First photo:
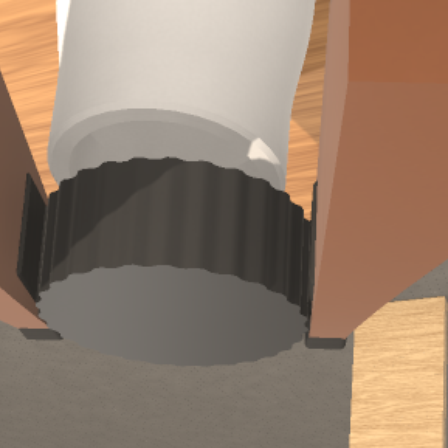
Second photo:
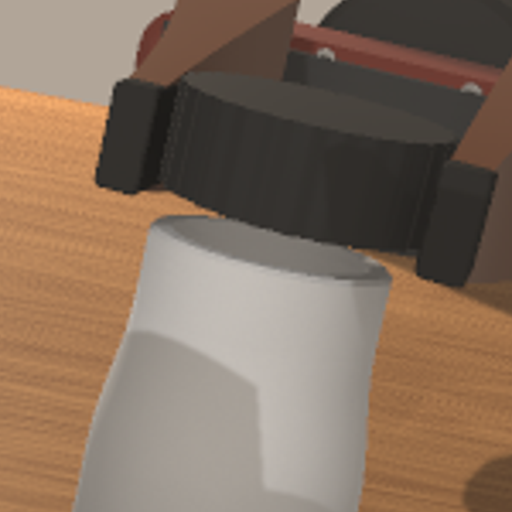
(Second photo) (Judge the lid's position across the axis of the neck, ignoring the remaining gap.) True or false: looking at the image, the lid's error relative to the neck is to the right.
True

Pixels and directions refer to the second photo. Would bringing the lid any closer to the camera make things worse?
Yes

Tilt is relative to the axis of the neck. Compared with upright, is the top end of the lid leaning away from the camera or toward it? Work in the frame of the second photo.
toward
